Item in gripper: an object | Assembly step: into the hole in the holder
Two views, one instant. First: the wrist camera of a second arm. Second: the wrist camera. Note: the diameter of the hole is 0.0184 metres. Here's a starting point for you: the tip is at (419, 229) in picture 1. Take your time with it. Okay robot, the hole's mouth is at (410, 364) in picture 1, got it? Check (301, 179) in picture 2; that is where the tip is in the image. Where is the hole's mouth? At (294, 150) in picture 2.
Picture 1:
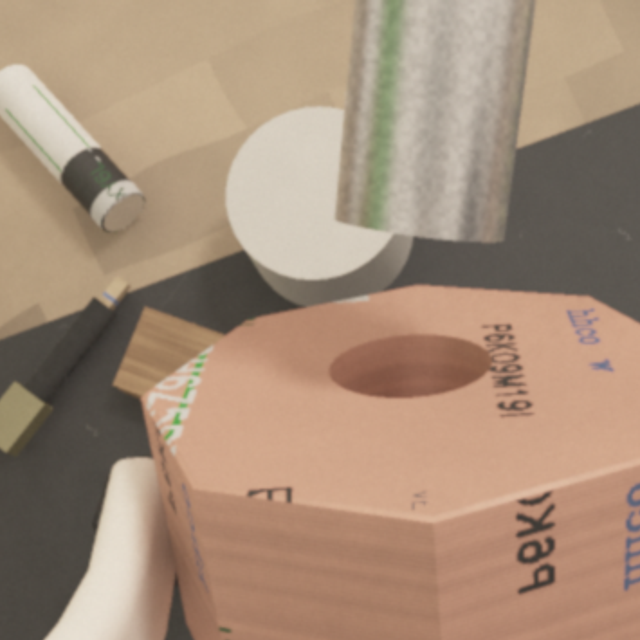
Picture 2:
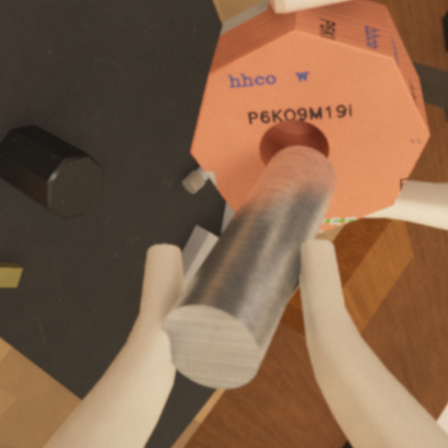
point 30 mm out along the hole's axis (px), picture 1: (390, 84)
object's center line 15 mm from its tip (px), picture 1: (436, 75)
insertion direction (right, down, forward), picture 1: [0.06, 0.87, 0.48]
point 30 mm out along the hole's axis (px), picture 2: (288, 223)
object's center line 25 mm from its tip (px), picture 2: (273, 231)
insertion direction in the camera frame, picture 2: [0.10, -0.67, 0.74]
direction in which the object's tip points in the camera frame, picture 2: [0.31, -0.52, 0.80]
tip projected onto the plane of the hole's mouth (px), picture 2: (303, 143)
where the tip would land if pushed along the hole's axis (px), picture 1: (428, 372)

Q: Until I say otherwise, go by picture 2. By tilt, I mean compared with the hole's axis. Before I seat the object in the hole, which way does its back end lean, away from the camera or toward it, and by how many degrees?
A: Toward the camera, by 9 degrees.

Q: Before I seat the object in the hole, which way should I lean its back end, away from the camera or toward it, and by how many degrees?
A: Away from the camera, by 9 degrees.

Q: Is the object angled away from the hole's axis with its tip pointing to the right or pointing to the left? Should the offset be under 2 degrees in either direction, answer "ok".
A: right

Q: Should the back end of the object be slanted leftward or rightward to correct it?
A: It should be slanted rightward.

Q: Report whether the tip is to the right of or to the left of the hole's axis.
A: right

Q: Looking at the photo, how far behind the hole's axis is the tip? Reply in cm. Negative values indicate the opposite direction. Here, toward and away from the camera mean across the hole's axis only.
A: -0.2

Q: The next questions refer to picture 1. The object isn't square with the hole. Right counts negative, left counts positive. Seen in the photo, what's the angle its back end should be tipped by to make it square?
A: 11°

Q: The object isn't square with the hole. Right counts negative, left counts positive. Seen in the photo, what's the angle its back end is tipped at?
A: -11°
